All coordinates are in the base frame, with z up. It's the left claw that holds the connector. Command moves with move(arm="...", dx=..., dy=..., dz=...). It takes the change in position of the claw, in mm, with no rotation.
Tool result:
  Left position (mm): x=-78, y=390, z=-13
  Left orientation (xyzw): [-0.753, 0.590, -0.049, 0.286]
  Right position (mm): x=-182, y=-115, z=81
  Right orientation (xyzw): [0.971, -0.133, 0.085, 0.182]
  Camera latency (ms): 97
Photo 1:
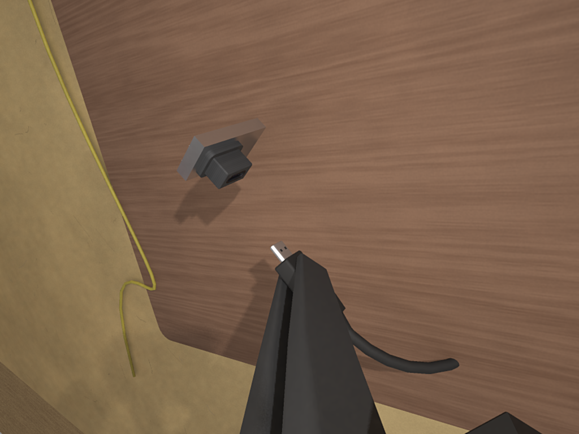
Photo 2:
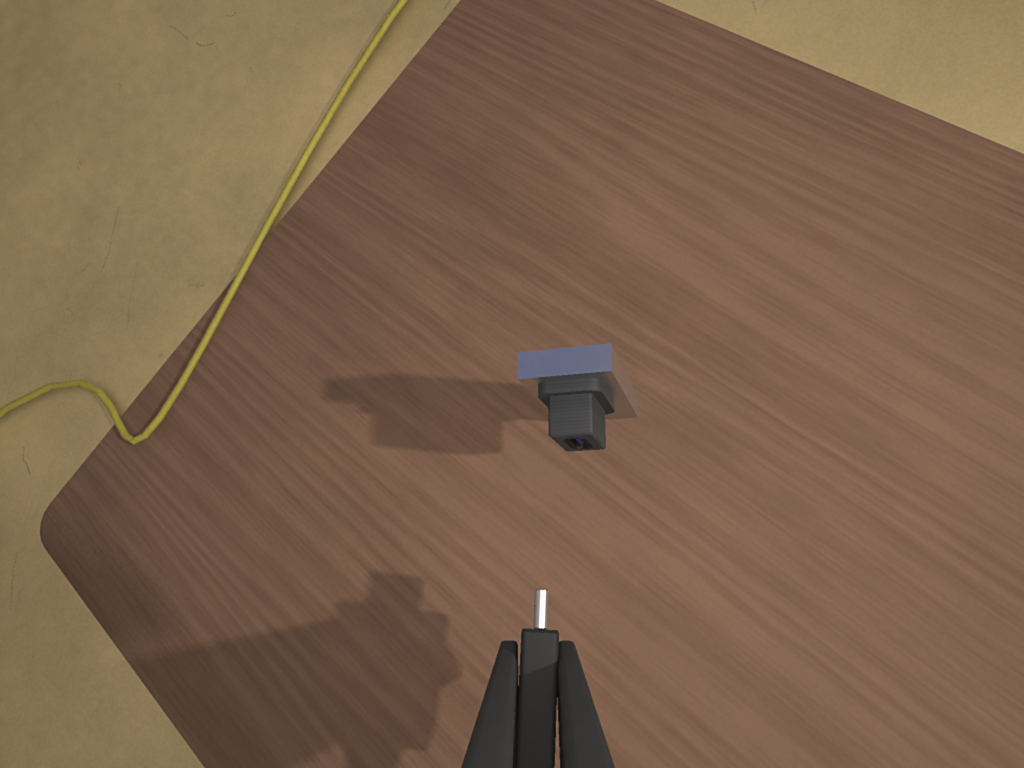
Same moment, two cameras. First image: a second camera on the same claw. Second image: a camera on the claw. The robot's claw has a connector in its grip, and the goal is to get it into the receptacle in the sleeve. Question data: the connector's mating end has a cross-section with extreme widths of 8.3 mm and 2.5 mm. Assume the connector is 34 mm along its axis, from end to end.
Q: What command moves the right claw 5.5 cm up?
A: move(arm="right", dx=0, dy=0, dz=55)
